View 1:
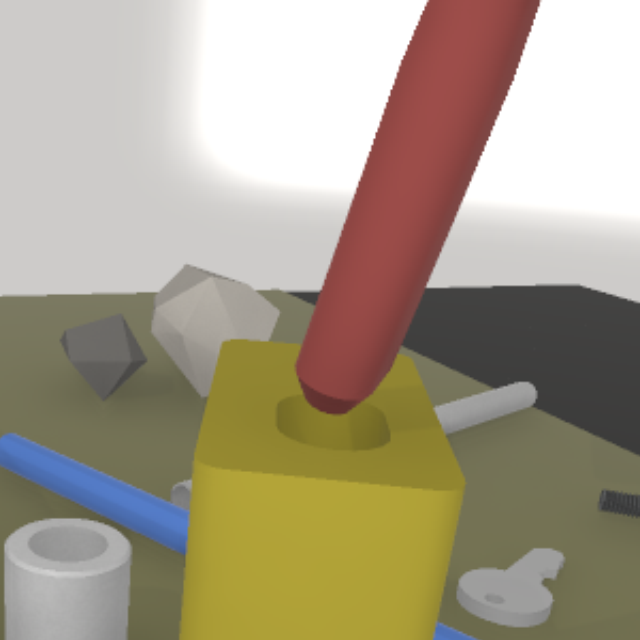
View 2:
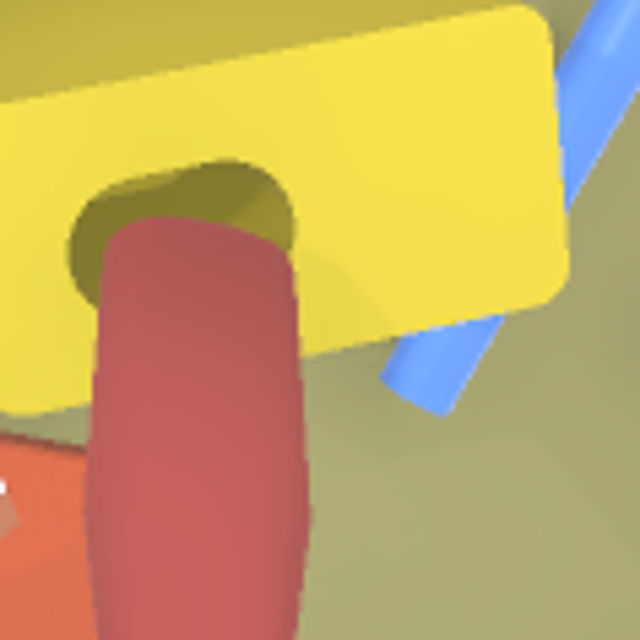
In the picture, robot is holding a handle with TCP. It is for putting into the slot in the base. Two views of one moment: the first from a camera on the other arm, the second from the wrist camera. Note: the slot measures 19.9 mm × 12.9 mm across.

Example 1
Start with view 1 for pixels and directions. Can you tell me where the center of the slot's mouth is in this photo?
(331, 420)

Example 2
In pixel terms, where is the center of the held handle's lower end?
(333, 393)

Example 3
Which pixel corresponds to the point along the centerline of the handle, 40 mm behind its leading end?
(475, 27)

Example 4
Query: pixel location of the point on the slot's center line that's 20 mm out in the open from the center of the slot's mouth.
(356, 245)

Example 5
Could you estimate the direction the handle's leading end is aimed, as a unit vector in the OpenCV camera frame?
[-0.20, 0.75, 0.63]

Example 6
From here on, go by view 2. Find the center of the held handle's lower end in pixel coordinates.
(199, 248)

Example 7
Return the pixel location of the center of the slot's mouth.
(182, 241)

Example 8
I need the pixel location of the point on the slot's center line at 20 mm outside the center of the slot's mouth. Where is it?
(236, 322)

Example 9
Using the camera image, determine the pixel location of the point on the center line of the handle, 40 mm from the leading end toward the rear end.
(196, 549)

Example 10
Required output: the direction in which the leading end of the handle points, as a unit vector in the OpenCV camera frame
[0.00, -0.53, 0.85]

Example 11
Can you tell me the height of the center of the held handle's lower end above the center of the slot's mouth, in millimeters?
3 mm

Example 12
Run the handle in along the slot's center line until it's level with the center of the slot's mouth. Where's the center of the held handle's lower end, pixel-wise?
(191, 237)

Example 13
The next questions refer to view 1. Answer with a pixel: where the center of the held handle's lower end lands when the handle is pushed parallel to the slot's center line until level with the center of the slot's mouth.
(330, 417)

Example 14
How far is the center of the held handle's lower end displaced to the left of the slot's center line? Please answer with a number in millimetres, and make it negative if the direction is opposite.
0

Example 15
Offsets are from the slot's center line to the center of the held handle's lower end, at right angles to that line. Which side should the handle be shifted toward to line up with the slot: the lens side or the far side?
the lens side

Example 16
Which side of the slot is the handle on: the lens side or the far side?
the far side

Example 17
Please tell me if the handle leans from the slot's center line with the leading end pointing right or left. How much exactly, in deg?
Left, 11°

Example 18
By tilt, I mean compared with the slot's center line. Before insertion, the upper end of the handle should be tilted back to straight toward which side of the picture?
Left

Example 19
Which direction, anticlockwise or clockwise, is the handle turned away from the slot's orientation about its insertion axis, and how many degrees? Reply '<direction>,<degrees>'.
clockwise,20

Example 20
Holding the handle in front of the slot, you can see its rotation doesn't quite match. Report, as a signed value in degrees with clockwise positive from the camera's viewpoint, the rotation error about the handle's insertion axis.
+20 degrees

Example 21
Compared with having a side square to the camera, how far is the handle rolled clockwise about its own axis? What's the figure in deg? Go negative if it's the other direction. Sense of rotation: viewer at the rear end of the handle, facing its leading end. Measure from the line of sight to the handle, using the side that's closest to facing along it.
10

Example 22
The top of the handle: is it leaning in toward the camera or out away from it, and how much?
In toward the camera, 13 degrees

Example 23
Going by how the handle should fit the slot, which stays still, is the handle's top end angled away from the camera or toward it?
The top end is angled 13 degrees toward the camera.

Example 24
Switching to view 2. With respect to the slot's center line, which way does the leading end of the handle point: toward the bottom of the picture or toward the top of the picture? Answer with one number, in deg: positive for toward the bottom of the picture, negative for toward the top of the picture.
-12
